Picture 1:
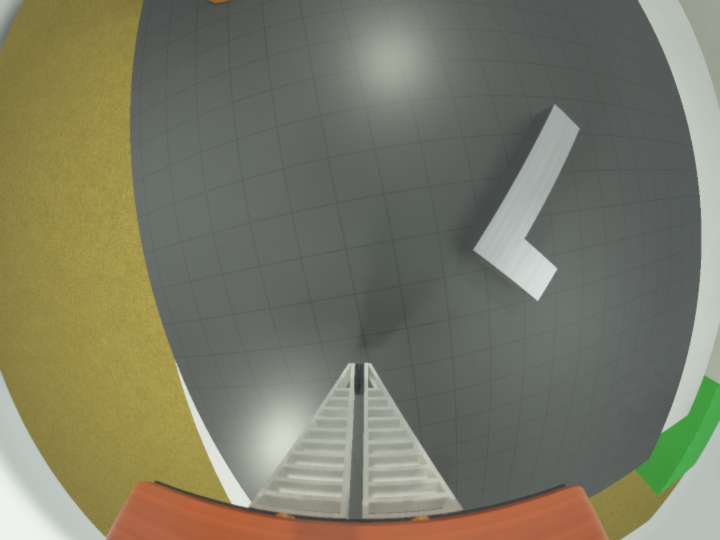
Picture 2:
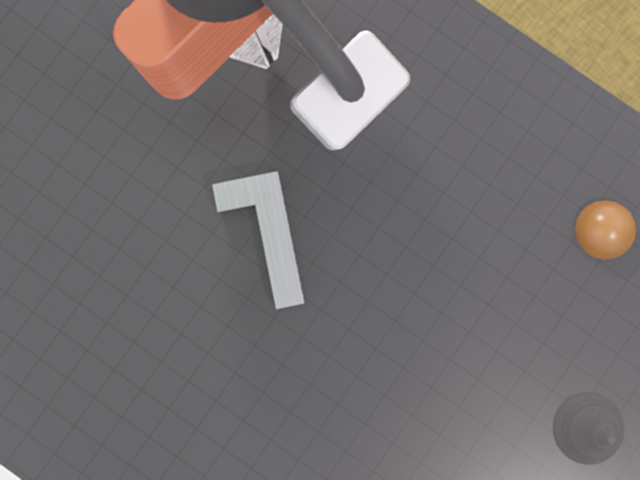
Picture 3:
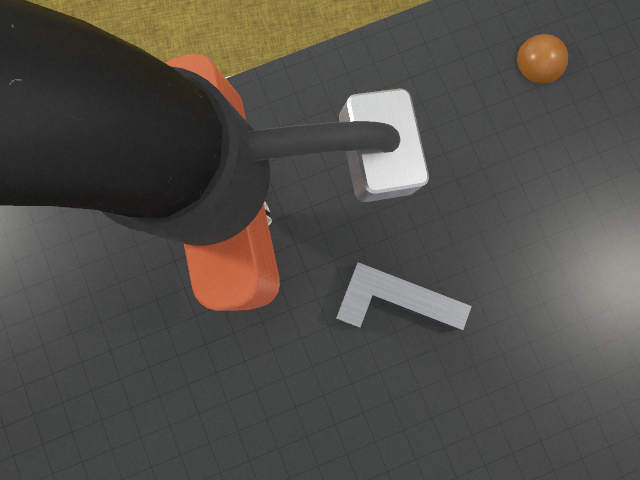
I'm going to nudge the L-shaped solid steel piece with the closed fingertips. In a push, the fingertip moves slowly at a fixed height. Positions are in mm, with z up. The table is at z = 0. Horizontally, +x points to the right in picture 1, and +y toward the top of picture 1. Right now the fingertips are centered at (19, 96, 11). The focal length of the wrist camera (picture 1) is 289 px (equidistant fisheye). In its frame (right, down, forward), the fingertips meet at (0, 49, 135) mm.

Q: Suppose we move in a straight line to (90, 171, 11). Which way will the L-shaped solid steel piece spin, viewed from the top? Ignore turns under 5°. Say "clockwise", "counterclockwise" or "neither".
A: neither
